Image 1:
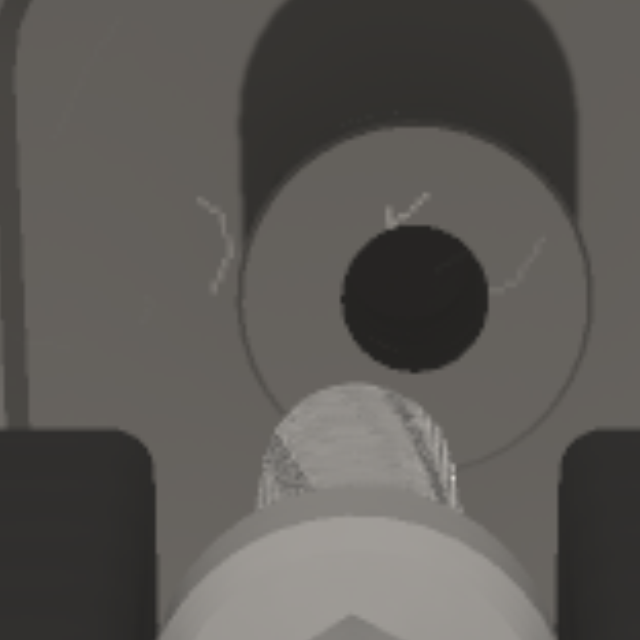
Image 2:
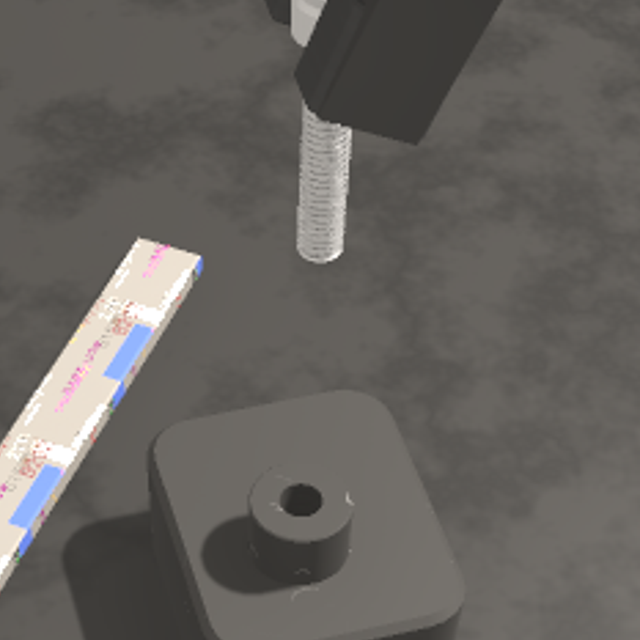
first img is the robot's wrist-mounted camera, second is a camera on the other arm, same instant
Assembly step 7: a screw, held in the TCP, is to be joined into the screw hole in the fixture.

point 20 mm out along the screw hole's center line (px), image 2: (305, 429)
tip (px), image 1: (356, 475)
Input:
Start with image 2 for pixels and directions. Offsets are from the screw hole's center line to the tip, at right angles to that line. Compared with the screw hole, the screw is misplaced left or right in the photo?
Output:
Right
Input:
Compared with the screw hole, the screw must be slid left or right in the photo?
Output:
Left
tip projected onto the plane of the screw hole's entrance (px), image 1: (356, 295)
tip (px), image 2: (319, 247)
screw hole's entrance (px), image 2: (301, 500)
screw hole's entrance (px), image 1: (415, 298)
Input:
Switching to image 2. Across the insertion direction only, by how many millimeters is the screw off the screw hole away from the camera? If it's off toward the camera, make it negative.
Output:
-3.5 mm
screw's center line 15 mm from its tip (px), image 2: (324, 169)
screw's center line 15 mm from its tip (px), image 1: (356, 543)
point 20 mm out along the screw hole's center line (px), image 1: (421, 340)
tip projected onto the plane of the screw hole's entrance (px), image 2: (304, 513)
